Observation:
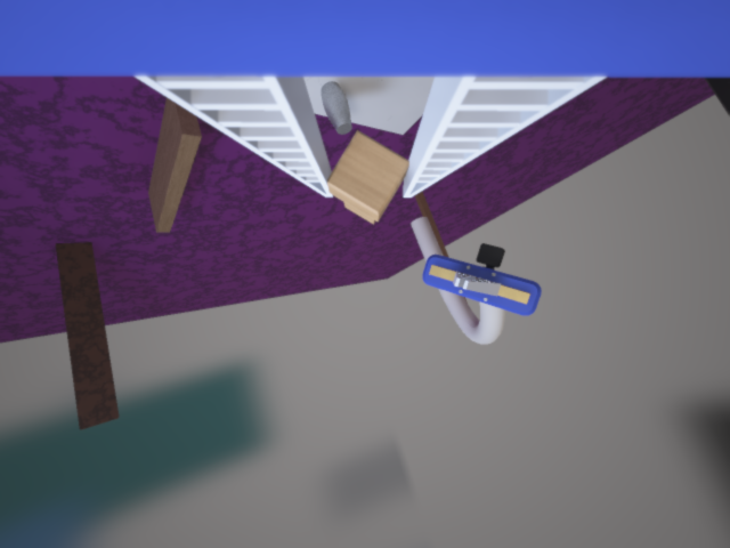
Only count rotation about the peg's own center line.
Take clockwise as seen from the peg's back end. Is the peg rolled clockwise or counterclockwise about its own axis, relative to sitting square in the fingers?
Clockwise
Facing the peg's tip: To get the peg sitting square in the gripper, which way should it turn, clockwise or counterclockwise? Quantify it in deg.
31° clockwise
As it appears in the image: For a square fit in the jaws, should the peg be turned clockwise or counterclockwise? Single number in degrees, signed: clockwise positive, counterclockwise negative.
-31
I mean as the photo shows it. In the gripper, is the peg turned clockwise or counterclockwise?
Clockwise
